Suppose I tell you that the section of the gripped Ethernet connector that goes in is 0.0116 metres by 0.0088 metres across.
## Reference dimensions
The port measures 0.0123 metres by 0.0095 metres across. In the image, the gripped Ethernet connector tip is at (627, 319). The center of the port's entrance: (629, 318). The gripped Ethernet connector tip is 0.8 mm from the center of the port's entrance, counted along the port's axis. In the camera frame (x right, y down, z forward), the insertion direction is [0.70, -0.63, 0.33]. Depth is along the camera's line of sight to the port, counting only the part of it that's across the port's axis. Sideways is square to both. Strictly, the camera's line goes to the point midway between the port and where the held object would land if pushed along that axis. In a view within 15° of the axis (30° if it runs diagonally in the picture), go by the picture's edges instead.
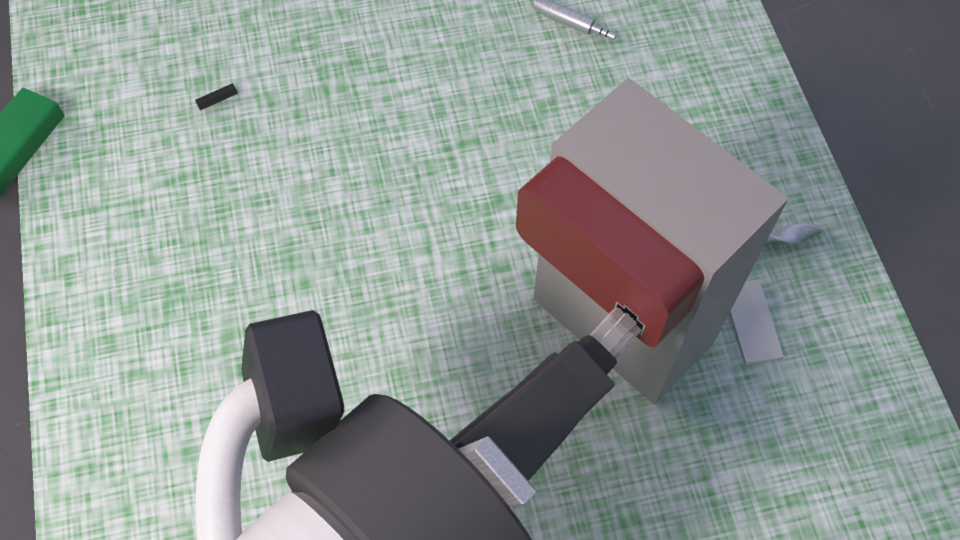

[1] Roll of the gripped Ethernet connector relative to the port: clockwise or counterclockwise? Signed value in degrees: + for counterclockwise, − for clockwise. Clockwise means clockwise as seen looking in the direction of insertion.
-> -18
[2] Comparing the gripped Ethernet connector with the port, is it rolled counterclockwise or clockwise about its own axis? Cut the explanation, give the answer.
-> clockwise
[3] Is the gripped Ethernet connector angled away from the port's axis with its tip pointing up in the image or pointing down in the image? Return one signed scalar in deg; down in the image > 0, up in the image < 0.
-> -3
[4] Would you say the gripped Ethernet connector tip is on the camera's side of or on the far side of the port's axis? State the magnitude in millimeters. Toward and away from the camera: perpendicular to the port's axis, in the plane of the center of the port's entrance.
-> 0 mm
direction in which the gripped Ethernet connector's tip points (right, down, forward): [0.67, -0.70, 0.25]
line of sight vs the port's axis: 67°
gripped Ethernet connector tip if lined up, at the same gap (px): (627, 319)
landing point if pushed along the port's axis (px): (628, 318)
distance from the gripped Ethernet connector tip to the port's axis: 0 mm
